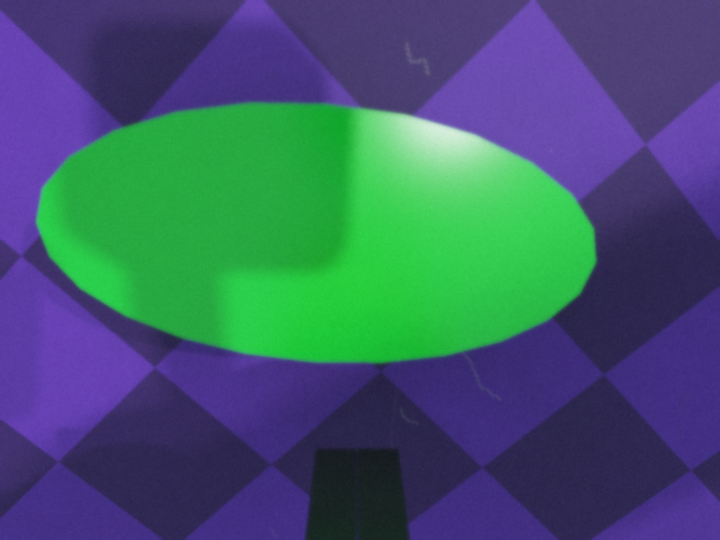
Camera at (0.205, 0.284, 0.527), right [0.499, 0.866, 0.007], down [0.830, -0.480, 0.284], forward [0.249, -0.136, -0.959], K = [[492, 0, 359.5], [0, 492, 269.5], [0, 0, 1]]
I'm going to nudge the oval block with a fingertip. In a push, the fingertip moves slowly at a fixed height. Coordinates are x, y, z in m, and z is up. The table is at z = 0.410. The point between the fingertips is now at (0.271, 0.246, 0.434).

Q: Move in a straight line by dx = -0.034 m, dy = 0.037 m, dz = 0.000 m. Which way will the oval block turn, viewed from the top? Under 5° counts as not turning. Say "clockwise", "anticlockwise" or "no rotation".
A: anticlockwise

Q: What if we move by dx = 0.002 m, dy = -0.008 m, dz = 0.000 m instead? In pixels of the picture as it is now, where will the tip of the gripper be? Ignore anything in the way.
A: (334, 496)

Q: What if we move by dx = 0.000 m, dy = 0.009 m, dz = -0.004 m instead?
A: (392, 445)

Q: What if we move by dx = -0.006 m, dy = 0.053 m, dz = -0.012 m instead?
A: (540, 325)
